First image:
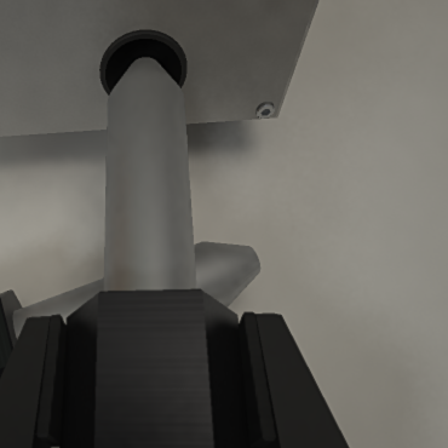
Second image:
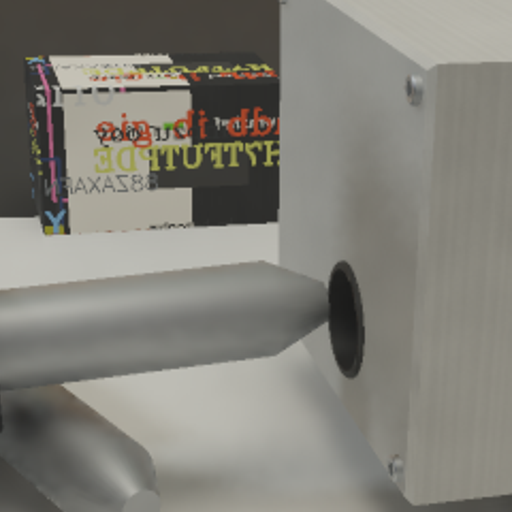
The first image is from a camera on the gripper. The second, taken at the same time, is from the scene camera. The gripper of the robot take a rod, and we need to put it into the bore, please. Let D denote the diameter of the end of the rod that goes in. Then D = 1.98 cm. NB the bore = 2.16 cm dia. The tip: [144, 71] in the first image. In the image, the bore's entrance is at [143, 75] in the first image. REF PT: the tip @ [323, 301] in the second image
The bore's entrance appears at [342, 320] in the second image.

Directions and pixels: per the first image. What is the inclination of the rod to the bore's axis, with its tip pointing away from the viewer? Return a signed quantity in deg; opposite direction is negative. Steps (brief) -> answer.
If it were straight, the rod would be seen about 39° from end-on
It's seen about 41° from end-on
Its tail end leans 41 - 39 = 2° away from the viewer, so its tip points toward the viewer
Answer: -2
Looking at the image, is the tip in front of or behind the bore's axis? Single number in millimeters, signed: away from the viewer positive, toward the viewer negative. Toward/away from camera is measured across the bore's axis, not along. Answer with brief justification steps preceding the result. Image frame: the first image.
The first image: tip at [144, 71], bore at [143, 75]
The second image: tip at [323, 301], bore at [342, 320]
Let g be the gap along the axis, d the offset away from the first image's camera, and s the offset to the right in the first image
s ≈ 0.5 mm
In the first image it looks -0.9 mm out along the axis: 0.63 g + 0.78 d = -0.9
In the second image it looks 3.5 mm out along the axis: 0.96 g + 0.11 d - 0.24 s = 3.5
Solving: g = 4.3 mm, d = -4.6 mm
Answer: -4.6
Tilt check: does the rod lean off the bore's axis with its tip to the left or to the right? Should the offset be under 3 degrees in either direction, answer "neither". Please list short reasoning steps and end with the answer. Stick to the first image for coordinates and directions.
Tip at [144, 71]
50 mm back along its center line: [148, 238]
If it were straight, that would be at [147, 233]
The difference has a component of 0.7 px to the right
At about 4.52 px/mm, that's 0.7 / 4.52 = 0.2 mm
Its tail end leans asin(0.2 / 50) = 0° that way
Answer: neither
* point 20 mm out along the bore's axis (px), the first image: [144, 129]
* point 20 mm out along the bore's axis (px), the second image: [249, 327]
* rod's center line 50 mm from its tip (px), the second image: [81, 331]
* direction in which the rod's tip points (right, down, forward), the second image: [0.96, -0.14, 0.26]
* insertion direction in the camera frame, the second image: [0.95, -0.10, 0.28]
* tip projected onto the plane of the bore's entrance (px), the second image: [343, 300]
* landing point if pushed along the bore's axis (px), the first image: [144, 60]
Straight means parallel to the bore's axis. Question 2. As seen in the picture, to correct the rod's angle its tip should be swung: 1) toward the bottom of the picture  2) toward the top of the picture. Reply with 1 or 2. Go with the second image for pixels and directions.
1
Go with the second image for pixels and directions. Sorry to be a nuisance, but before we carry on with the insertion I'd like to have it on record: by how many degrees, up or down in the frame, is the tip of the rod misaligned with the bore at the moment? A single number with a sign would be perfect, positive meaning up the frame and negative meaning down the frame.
+2°
